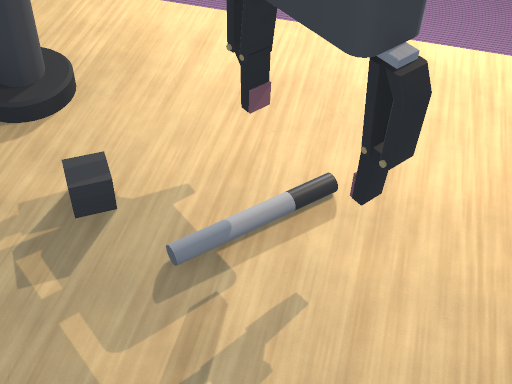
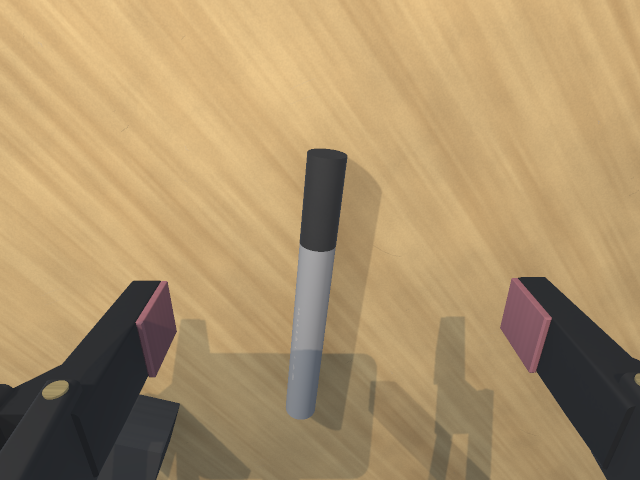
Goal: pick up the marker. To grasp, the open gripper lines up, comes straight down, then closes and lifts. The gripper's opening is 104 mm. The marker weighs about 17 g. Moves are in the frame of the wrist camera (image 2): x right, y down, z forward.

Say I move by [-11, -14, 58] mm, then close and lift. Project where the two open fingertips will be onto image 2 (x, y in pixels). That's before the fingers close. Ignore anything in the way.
[193, 255] and [423, 253]

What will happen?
It's held firmly, and lifts cleanly.
